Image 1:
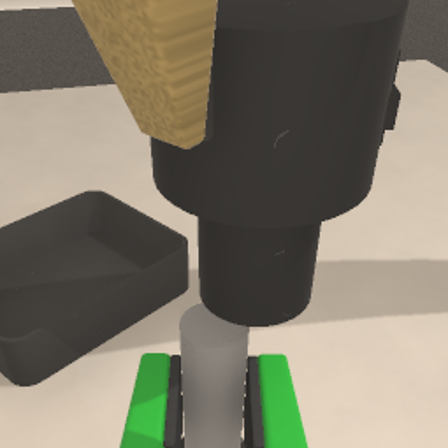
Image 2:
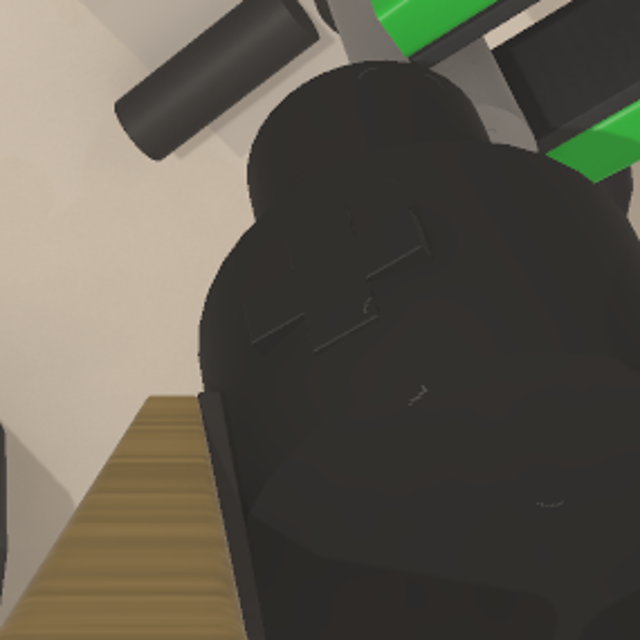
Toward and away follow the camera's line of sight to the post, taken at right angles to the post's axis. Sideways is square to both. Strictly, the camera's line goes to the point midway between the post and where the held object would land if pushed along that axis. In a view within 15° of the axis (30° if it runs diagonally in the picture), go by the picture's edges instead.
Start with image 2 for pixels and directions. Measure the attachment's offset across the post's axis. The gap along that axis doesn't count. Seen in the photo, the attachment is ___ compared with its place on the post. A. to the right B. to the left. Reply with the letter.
B
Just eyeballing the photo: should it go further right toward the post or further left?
It should go further right.
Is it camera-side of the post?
Yes.
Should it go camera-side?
No.
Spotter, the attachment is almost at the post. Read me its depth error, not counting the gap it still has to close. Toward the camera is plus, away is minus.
+6.0 mm
